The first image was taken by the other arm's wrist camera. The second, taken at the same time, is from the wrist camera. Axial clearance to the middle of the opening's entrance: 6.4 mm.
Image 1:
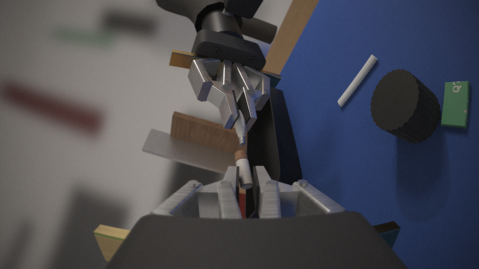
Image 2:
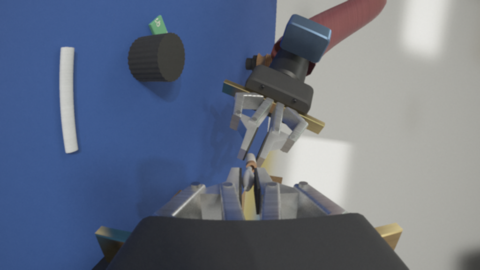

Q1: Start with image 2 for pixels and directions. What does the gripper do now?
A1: Tilt the grasped fitting's tail end 4 degrees to the right, pivoting on its tip. Shift the grasped fitting 1.9 mm to the right and 1.9 mm further from the camera. Then slide it straight in.
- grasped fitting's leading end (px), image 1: x=242, y=144
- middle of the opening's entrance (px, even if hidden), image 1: x=240, y=153
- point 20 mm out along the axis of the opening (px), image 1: x=236, y=129
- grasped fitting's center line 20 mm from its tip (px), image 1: x=239, y=122
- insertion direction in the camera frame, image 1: [0.16, 0.80, -0.58]
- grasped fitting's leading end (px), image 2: x=248, y=168
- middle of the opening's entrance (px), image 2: x=251, y=167
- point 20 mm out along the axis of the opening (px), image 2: x=252, y=178
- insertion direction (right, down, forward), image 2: [0.01, -0.21, 0.98]
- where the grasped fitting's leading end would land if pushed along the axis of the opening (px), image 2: x=248, y=165
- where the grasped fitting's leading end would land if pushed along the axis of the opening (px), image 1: x=244, y=152
